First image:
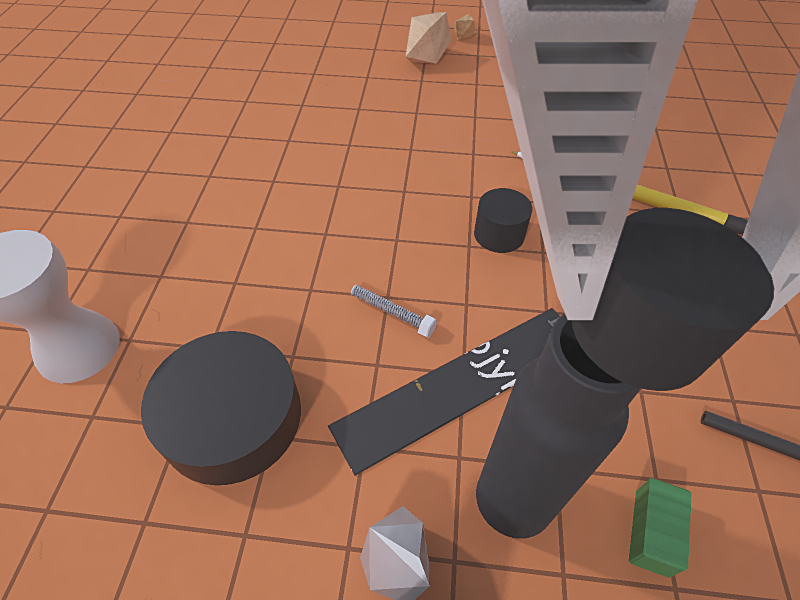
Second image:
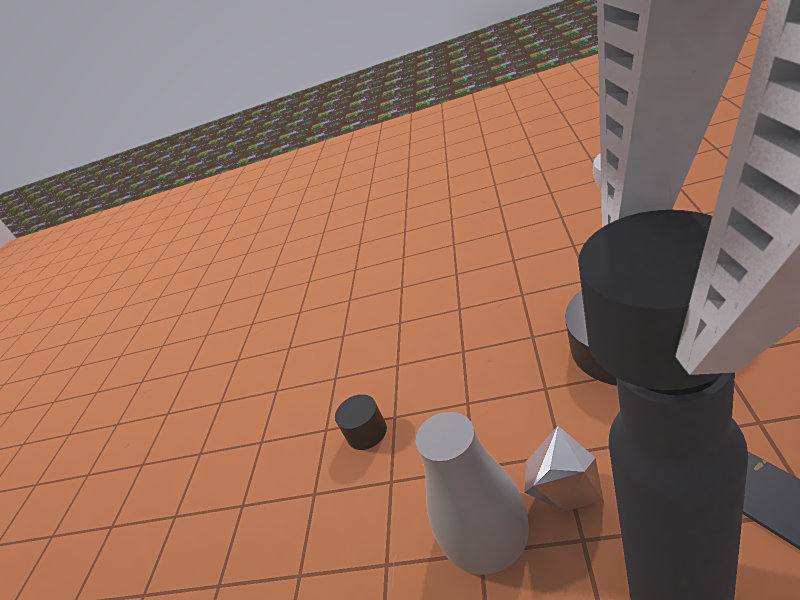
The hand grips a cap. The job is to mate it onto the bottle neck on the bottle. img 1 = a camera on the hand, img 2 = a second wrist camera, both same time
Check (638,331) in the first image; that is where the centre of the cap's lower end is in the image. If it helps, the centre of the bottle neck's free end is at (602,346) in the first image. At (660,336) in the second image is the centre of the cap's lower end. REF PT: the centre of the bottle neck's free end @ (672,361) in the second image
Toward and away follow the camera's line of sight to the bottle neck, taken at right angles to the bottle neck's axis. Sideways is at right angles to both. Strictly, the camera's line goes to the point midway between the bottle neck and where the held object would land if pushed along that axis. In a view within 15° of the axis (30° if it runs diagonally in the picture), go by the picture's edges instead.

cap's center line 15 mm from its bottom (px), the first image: (673,285)
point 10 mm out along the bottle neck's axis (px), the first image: (617,320)
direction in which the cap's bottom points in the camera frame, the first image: [-0.06, 0.60, 0.80]
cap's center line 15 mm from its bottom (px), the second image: (660,280)
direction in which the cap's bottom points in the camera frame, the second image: [0.30, 0.73, 0.62]
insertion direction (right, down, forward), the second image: [0.31, 0.76, 0.57]
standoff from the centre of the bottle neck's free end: 11.5 mm
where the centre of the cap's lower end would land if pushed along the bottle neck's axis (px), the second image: (661,375)
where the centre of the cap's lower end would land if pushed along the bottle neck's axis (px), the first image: (619,359)
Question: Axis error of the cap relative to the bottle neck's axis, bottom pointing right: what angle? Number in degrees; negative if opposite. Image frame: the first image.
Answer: -3
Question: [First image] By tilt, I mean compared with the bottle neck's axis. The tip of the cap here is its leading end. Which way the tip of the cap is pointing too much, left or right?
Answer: It points too much to the left.
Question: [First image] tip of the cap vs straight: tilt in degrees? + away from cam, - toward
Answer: -2°
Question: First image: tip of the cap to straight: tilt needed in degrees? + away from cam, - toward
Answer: +2°
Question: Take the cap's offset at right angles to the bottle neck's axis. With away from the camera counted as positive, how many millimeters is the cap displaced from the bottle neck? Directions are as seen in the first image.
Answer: -1.1 mm
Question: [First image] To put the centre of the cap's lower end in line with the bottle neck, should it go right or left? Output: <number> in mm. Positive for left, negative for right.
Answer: 4.5
